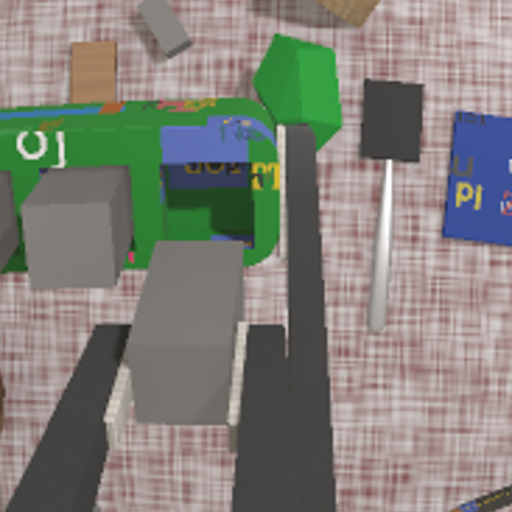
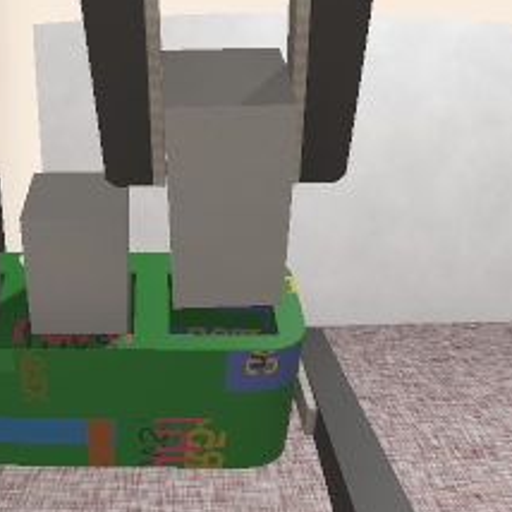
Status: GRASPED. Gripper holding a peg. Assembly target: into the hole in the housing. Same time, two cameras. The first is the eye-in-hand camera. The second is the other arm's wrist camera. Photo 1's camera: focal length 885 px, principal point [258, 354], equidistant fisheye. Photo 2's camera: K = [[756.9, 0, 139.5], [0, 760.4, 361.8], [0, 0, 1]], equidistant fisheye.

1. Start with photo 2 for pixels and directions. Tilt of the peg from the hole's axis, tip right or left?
right
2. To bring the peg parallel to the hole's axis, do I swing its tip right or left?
left
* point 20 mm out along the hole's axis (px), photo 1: [202, 246]
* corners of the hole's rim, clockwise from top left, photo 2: [167, 273], [266, 274], [279, 335], [169, 334]
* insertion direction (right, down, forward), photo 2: [0.00, 0.77, 0.64]
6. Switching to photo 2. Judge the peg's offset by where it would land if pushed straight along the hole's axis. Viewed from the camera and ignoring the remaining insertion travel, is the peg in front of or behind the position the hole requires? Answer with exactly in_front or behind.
in_front
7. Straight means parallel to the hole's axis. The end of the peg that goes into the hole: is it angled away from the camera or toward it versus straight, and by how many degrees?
Away from the camera, 9°
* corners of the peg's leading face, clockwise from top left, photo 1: [156, 239], [243, 240], [244, 313], [162, 312]
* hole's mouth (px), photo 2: [220, 302]
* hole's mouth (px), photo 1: [207, 206]
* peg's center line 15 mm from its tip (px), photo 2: [225, 179]
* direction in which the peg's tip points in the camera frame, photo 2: [0.06, 0.66, 0.75]
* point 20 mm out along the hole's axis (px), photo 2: [229, 185]
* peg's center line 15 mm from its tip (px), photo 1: [192, 328]
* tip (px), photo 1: [201, 277]
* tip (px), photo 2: [224, 269]
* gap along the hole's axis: 11.5 mm
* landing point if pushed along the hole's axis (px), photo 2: [219, 337]
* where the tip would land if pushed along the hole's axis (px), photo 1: [204, 252]
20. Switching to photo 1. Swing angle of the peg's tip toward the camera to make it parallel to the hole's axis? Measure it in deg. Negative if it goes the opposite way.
-9
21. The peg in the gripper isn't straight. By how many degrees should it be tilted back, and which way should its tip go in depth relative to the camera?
9°, tip away from the camera
